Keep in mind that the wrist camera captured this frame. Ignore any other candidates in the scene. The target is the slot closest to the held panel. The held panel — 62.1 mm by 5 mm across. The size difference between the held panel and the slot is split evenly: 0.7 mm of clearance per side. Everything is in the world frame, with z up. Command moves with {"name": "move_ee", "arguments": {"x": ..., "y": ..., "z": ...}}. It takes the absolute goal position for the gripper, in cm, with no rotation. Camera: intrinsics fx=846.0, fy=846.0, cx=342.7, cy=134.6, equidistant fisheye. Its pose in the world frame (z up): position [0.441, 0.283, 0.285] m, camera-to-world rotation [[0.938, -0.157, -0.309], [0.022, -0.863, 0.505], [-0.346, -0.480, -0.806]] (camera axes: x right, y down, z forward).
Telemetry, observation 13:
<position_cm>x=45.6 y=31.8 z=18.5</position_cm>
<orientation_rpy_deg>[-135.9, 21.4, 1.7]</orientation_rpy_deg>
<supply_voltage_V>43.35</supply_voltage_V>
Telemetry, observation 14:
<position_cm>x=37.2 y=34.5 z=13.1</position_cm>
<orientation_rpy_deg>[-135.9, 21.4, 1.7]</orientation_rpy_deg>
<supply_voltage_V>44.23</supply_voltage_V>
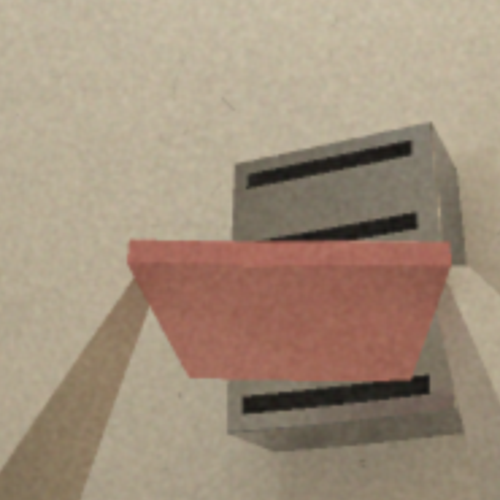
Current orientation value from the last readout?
[-135.9, 21.4, 1.7]
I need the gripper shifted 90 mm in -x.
{"name": "move_ee", "arguments": {"x": 28.2, "y": 34.5, "z": 13.1}}
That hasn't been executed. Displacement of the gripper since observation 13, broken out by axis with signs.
x=-8.4 y=2.7 z=-5.4
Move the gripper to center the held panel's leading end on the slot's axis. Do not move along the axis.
{"name": "move_ee", "arguments": {"x": 36.9, "y": 34.5, "z": 13.1}}
